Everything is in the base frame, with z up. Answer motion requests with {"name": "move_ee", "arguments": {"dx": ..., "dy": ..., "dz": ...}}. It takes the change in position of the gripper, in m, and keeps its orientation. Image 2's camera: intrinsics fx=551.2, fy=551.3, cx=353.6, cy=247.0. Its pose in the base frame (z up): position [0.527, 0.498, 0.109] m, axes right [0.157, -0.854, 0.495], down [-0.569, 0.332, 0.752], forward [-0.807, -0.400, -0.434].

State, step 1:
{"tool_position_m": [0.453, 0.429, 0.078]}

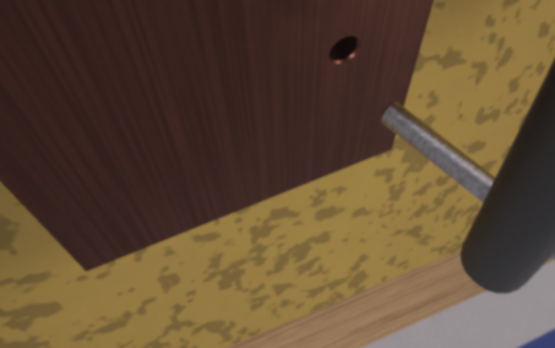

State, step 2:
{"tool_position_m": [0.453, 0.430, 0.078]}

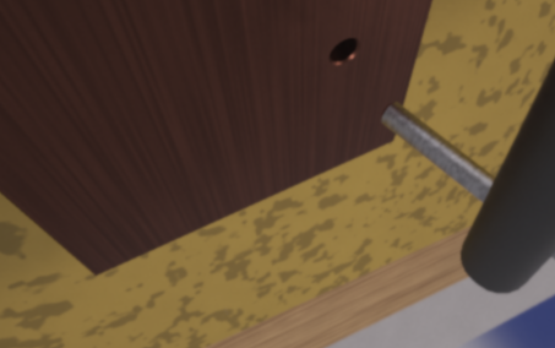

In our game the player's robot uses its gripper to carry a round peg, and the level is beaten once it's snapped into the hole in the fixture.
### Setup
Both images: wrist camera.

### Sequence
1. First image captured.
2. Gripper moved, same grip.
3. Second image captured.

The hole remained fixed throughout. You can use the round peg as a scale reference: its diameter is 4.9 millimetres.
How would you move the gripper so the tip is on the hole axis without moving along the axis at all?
{"name": "move_ee", "arguments": {"dx": 0.000, "dy": 0.001, "dz": 0.000}}
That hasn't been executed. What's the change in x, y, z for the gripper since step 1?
[0.000, 0.001, 0.000]
